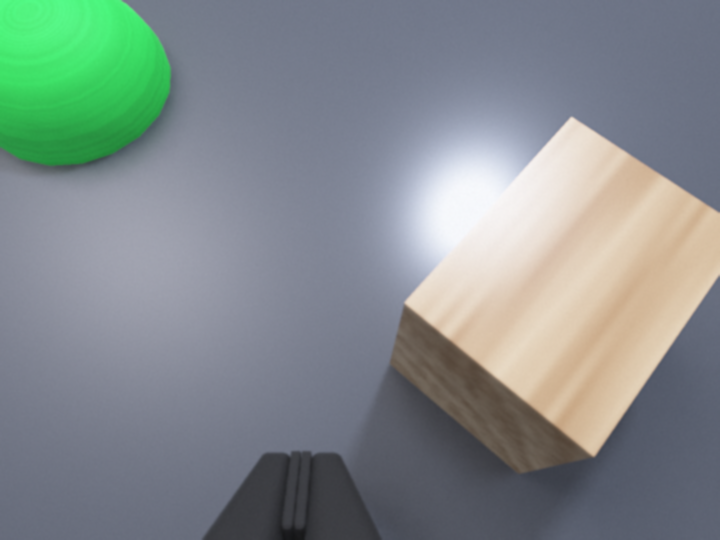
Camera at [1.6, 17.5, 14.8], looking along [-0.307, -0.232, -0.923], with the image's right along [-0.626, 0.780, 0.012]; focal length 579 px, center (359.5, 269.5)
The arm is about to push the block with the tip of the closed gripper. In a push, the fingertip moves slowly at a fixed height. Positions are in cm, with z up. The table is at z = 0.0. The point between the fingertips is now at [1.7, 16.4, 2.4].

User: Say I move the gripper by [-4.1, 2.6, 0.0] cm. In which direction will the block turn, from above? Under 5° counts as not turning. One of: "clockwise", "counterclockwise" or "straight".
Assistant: counterclockwise

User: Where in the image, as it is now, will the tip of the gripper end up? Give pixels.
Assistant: [520, 400]

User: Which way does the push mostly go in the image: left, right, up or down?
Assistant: right

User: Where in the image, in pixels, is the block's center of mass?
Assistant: [543, 307]
